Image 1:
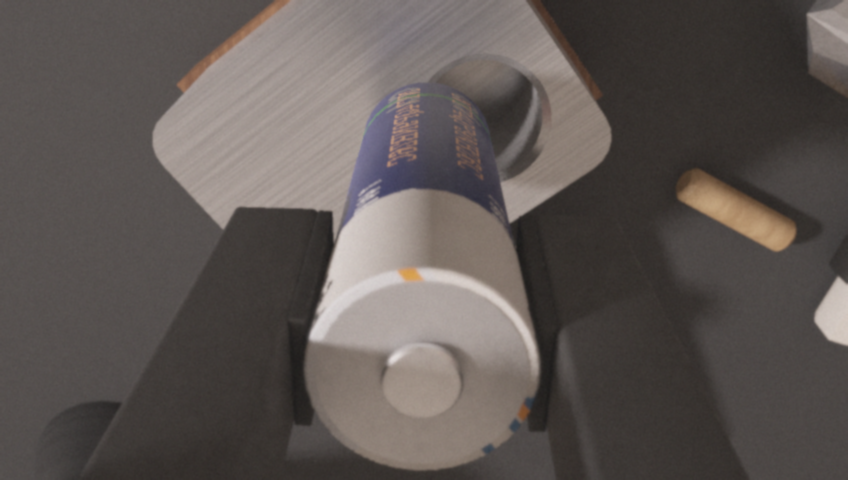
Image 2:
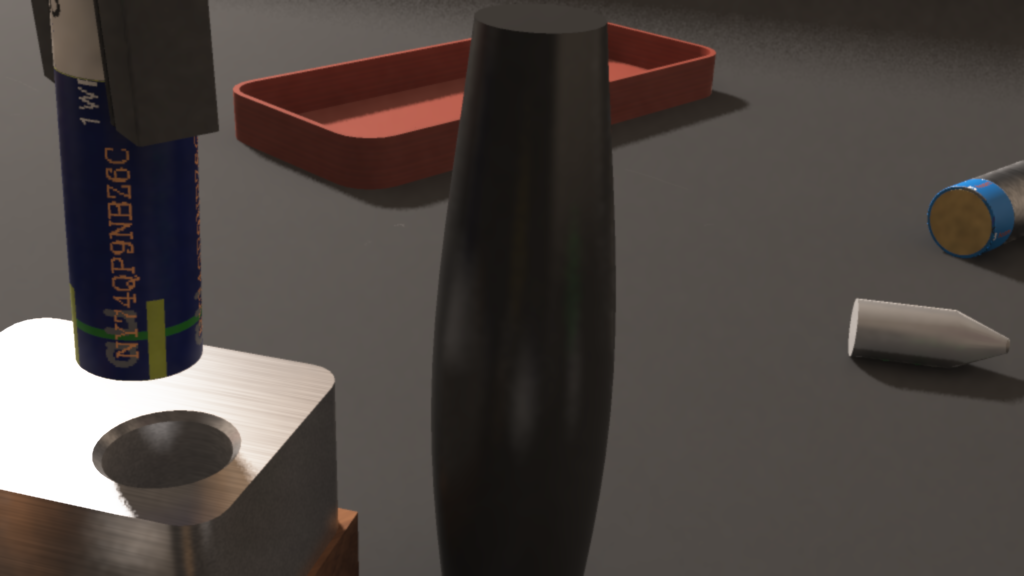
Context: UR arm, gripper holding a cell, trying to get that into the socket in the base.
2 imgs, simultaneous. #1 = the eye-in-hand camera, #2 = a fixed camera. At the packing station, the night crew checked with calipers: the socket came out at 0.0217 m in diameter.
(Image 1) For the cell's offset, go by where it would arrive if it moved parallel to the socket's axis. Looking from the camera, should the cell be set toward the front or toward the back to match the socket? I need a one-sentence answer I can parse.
It should be set toward the back.
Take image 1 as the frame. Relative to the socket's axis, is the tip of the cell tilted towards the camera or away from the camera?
Away
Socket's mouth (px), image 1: (482, 121)
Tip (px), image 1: (426, 144)
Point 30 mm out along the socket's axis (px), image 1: (493, 186)
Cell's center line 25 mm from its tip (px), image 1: (425, 198)
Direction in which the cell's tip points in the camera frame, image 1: [0.01, -0.40, 0.92]
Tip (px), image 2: (139, 354)
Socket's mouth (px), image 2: (167, 447)
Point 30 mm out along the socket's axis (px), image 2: (152, 287)
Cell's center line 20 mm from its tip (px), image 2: (134, 246)
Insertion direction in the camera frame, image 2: [-0.04, 0.90, 0.43]
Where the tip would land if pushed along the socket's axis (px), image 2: (146, 421)
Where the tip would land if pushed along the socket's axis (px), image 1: (427, 119)
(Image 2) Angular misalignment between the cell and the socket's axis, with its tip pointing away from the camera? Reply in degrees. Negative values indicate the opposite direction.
-1
